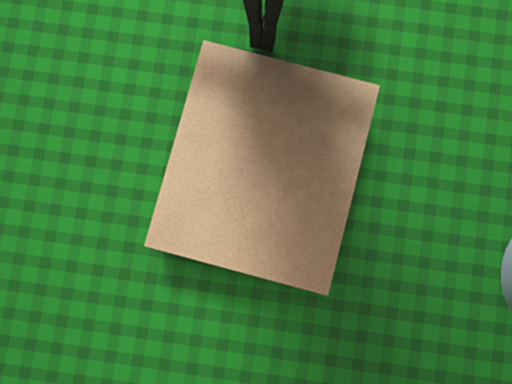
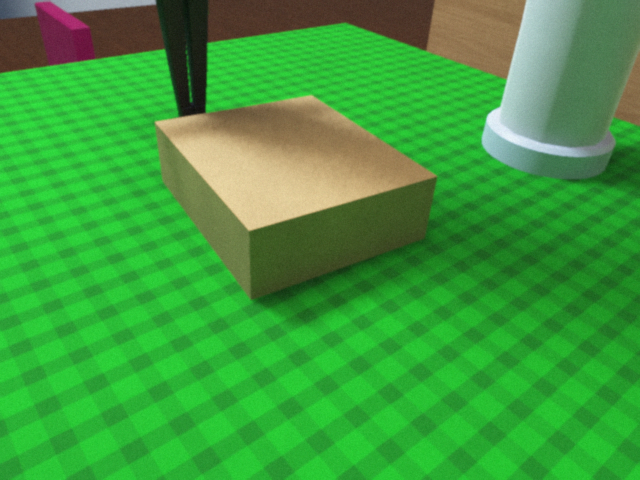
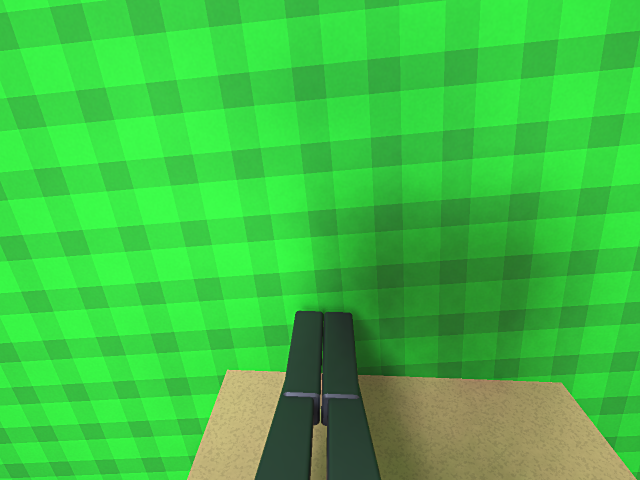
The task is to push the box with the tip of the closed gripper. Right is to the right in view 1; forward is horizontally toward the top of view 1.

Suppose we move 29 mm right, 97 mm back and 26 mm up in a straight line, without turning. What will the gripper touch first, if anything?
The box
